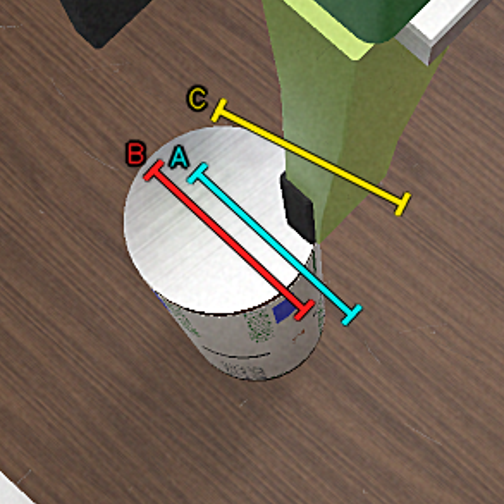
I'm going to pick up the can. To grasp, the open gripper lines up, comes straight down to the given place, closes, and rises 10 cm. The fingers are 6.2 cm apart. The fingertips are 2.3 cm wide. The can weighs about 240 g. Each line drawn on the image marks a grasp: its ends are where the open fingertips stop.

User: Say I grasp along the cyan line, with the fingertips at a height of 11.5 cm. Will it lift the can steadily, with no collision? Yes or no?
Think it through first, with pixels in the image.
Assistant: Open fingertips: (197, 173) and (351, 315)
Way in: a finger hits the can at (191, 131).
Answer: No
